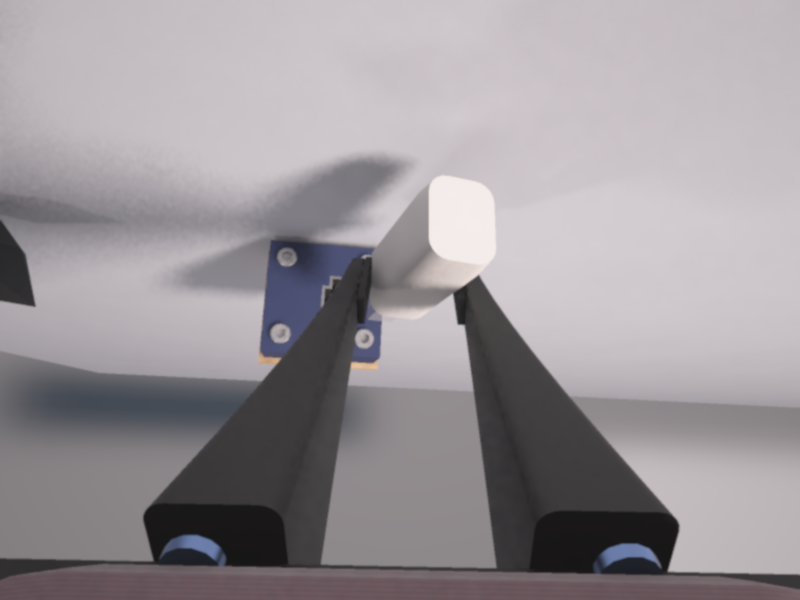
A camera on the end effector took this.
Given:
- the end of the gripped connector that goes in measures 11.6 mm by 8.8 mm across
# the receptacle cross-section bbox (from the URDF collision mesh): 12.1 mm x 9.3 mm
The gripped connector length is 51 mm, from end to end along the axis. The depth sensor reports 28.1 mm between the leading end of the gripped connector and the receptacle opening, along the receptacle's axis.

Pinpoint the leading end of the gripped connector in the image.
[379, 300]
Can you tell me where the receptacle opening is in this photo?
[342, 298]
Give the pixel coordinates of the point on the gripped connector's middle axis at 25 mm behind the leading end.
[413, 267]
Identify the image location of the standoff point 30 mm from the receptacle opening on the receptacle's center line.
[350, 274]
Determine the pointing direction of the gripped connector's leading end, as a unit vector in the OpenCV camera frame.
[-0.33, 0.29, 0.90]
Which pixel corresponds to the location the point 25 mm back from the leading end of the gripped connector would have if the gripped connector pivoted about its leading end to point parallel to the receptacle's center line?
[394, 277]
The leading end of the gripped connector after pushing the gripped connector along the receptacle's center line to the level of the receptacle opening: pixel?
[367, 318]
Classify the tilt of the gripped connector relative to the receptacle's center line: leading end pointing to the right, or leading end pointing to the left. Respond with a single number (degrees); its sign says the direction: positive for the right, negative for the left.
-9.7
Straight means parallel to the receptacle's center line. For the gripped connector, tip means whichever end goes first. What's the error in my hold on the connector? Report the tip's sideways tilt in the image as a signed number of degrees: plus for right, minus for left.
-9.7°
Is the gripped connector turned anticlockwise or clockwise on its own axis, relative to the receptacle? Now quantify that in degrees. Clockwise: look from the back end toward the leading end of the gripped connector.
0.4° clockwise
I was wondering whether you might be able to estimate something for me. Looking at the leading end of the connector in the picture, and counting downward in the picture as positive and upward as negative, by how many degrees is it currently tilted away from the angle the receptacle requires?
+5.8°
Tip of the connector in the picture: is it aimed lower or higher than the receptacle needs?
lower
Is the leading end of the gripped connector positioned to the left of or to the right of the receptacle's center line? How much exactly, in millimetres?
8.0 mm right
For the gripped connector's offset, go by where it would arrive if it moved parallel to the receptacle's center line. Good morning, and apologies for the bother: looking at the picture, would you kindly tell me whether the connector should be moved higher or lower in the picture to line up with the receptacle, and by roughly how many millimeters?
Higher, by 6.3 mm
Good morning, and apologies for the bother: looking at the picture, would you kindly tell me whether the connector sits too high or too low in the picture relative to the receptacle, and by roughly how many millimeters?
Too low, by 6.3 mm
